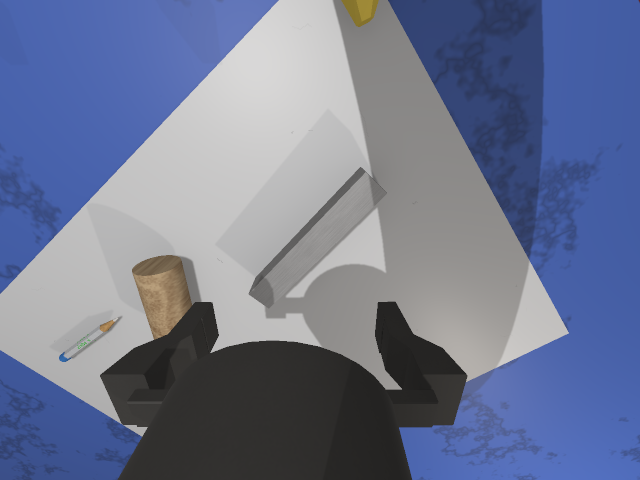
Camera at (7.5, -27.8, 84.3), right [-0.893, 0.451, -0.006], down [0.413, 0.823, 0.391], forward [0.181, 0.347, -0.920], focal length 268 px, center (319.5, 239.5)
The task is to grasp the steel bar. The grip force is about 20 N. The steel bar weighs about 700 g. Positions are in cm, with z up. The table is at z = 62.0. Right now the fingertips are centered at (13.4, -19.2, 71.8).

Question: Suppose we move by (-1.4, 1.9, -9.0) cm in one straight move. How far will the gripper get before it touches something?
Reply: About 7.2 cm

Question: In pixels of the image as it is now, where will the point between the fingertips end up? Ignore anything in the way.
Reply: (328, 262)
